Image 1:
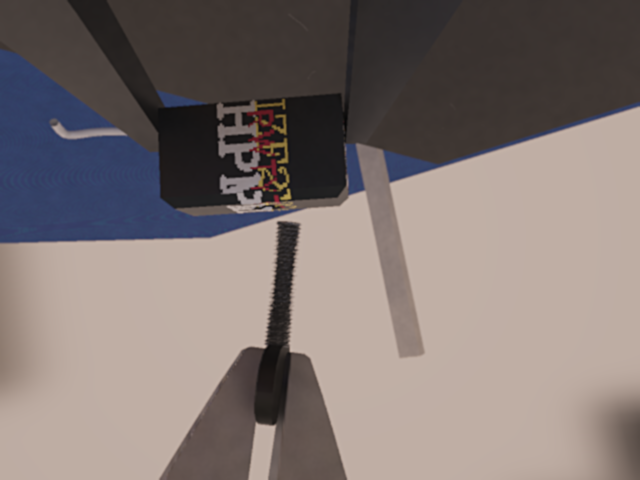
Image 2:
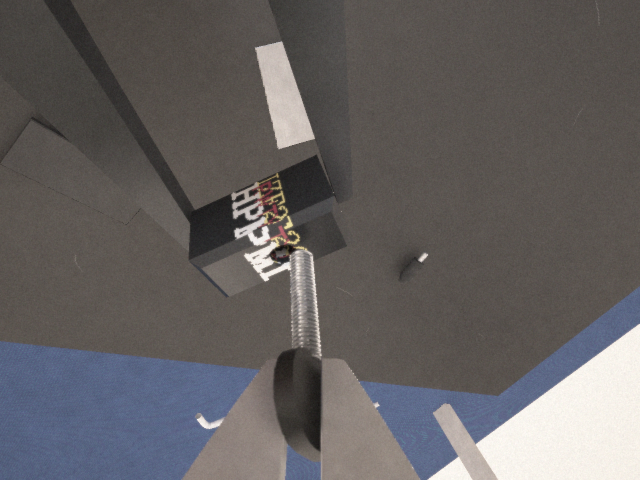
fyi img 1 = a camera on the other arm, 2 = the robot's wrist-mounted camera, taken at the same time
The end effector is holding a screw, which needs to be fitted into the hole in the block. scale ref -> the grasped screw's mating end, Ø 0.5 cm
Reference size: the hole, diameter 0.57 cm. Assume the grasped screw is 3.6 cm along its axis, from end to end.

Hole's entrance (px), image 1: (268,207)
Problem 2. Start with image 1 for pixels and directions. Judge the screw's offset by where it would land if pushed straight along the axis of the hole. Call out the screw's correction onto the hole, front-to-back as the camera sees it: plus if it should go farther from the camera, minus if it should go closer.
+1 mm
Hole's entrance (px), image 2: (283,255)
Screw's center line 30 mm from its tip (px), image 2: (309,407)
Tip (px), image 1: (289,222)
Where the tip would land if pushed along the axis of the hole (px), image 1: (288,205)
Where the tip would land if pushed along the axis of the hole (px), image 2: (298,246)
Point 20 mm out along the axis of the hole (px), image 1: (274,313)
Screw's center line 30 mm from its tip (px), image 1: (273,384)
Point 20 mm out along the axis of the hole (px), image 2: (300,335)
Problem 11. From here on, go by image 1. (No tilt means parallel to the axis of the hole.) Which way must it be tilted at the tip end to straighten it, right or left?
left
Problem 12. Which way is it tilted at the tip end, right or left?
right
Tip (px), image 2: (301,257)
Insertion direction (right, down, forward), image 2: [-0.22, -0.67, 0.70]
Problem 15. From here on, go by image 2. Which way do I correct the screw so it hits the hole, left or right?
left
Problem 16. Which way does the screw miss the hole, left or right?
right
